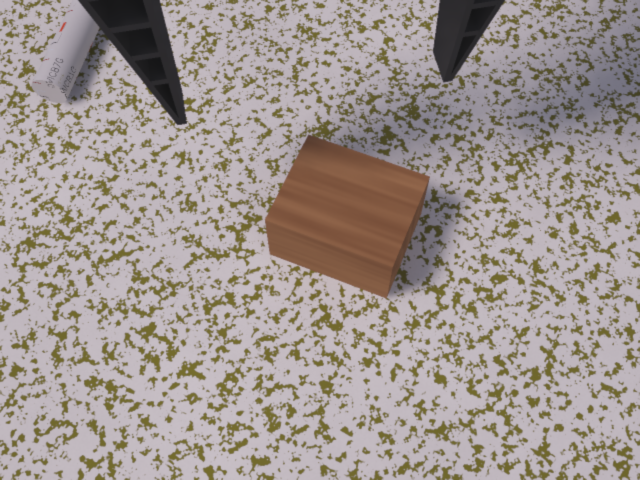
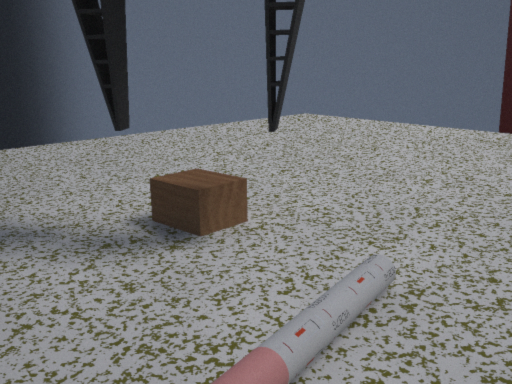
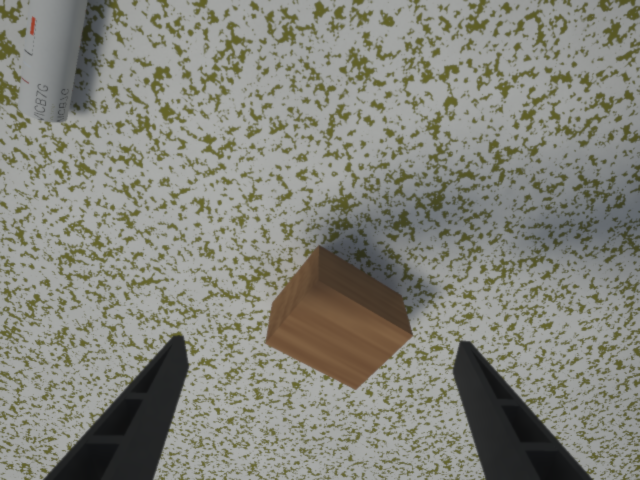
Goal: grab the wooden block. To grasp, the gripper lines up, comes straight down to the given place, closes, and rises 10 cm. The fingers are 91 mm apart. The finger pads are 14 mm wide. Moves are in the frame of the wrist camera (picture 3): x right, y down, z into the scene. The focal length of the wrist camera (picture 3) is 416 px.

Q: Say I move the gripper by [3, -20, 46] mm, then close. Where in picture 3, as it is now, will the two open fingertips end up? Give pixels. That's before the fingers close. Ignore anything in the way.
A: [226, 278] and [429, 282]

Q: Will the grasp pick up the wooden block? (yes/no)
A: no
